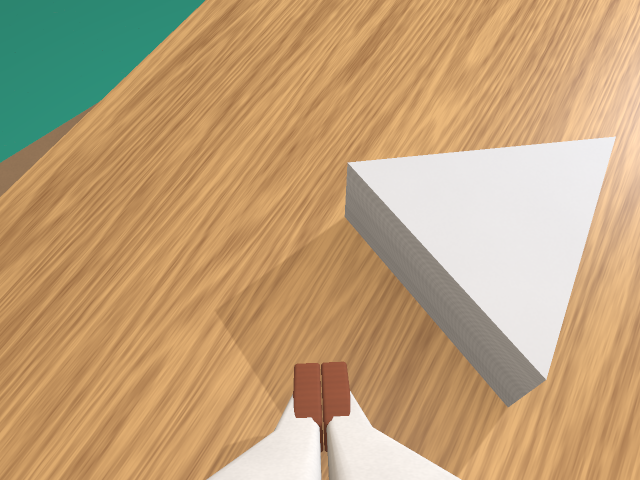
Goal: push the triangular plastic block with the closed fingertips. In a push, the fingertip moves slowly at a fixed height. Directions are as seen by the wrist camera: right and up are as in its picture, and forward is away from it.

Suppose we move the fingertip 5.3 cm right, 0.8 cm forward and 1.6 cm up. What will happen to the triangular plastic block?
It slides, and turns counterclockwise by about 25° (seen from above).

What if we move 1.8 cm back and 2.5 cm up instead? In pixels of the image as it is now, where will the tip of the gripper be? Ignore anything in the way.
(321, 287)
